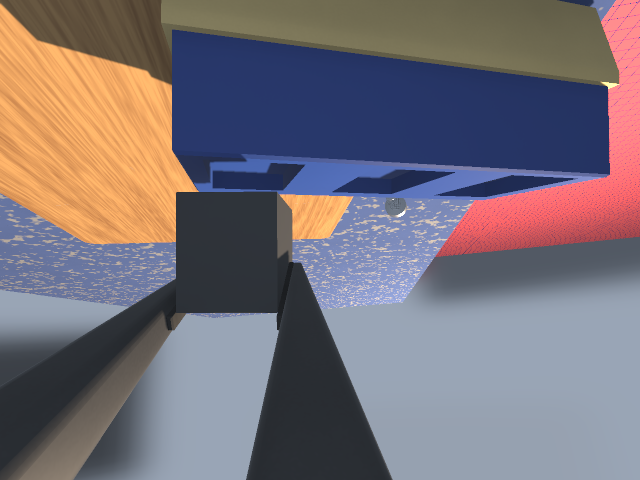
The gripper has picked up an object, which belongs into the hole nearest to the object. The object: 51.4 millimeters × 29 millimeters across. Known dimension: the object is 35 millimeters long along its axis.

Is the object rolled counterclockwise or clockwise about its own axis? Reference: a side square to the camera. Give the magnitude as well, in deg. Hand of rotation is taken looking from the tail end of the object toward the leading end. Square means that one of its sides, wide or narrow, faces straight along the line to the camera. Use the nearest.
12° counterclockwise
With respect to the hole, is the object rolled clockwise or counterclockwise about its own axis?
counterclockwise
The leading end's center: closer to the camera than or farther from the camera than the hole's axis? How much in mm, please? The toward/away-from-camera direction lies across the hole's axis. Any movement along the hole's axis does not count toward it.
10 mm closer
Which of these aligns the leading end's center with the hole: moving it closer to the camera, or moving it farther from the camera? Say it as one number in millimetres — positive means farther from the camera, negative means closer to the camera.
10
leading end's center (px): (245, 202)
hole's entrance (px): (251, 178)
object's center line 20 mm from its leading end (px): (245, 258)
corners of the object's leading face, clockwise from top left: (176, 192), (277, 191), (292, 210), (225, 210)
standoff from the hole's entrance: 11 mm
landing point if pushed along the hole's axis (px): (245, 173)
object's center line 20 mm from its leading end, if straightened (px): (245, 258)
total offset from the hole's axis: 10 mm
